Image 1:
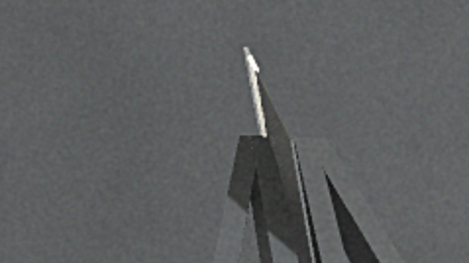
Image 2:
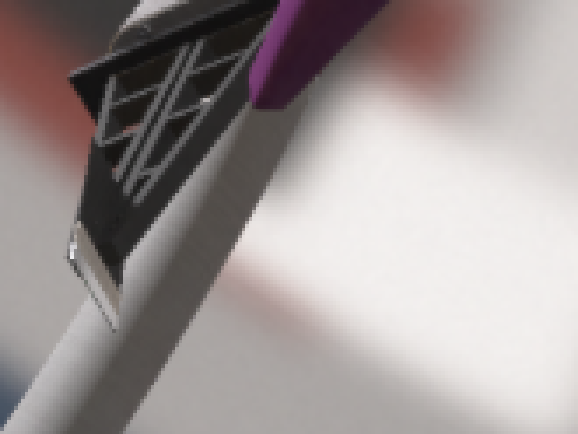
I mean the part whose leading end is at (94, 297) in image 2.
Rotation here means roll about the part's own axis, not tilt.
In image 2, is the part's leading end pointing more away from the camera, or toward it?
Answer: Toward

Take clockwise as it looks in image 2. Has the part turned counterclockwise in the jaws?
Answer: No
